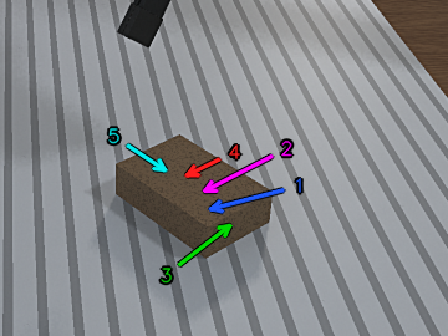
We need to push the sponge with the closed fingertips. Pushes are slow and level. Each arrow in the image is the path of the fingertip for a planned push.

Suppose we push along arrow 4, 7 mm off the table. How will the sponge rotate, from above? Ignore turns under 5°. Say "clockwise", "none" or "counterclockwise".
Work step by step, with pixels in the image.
The push goes from (218, 159) to (187, 175).
In the image, it goes mostly left.
The center of mass is at (191, 192). Projected to the push's height, it's at (191, 199).
The push's line passes above the center of mass.
Pushing left, above the center of mass, turns it counterclockwise.
Answer: counterclockwise
